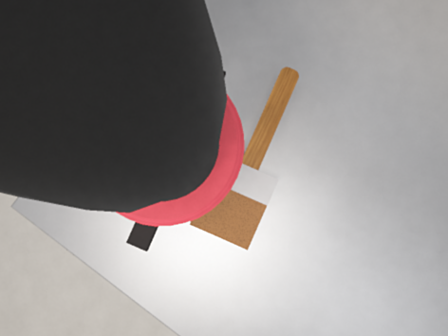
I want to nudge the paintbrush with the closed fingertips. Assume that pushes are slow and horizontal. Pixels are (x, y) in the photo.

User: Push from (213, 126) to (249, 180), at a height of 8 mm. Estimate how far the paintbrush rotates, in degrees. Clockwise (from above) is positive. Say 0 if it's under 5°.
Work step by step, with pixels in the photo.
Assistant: In the photo, it goes mostly down.
The center of mass is at (246, 173).
The push's line passes through the center of mass.
Pushing down, through the center of mass, slides it with almost no turn.
Answer: 0
